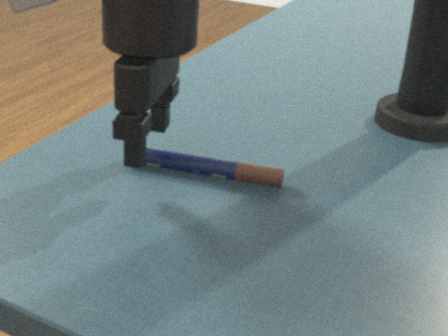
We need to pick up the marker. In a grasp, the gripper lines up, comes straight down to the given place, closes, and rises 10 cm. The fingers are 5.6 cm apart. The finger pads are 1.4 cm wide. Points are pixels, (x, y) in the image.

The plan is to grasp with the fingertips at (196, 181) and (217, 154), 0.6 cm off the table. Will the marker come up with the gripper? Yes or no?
Yes
